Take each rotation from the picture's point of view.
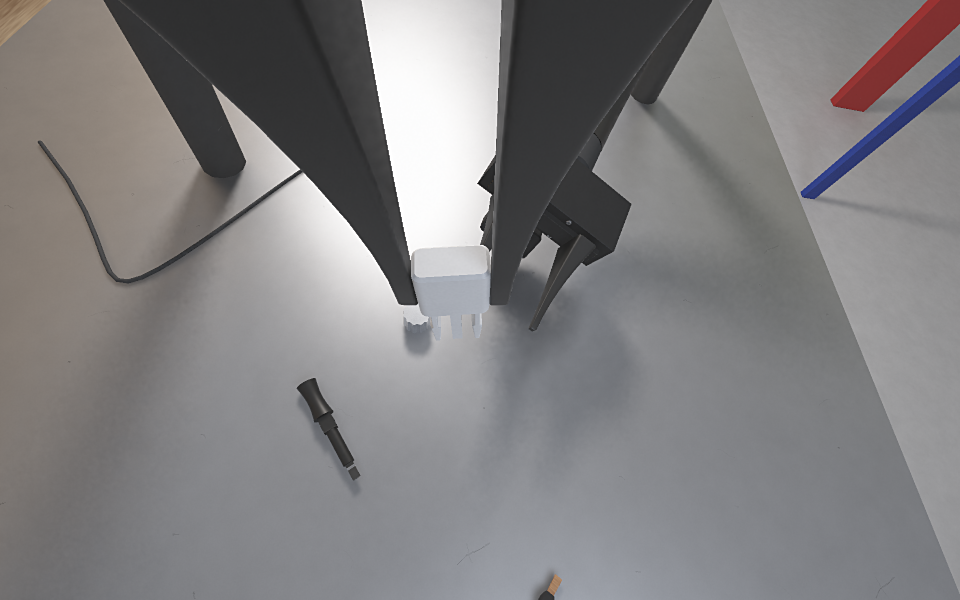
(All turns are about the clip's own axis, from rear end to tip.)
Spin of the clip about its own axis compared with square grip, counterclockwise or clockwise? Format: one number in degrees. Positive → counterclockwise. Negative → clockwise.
4

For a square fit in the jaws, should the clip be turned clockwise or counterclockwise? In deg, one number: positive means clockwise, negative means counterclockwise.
4
